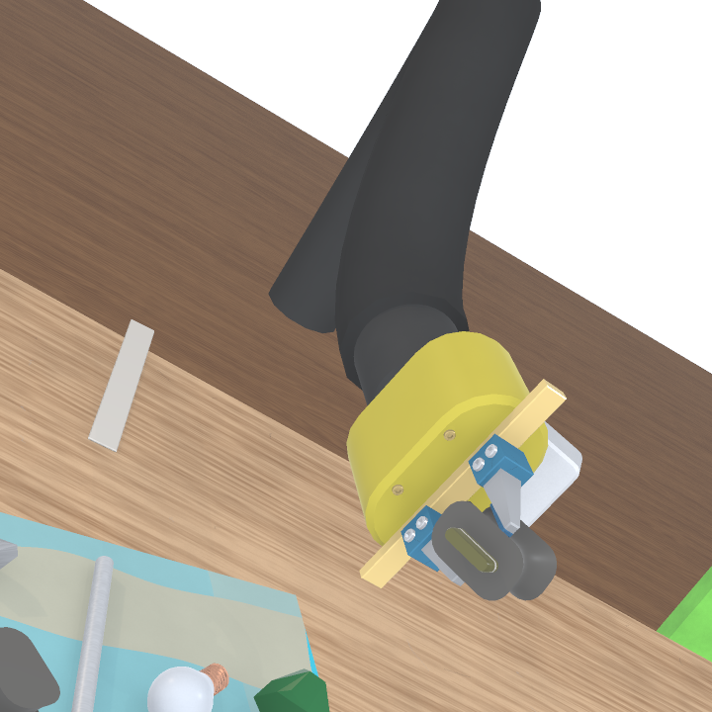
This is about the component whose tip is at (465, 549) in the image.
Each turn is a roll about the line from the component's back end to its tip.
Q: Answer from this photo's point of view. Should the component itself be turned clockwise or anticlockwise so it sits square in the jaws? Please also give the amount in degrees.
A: Clockwise, 9°
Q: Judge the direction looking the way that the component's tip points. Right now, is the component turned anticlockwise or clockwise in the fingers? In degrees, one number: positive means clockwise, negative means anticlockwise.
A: 9
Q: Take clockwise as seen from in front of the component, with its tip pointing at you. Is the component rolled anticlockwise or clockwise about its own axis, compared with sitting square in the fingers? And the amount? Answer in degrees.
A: Anticlockwise, 9°
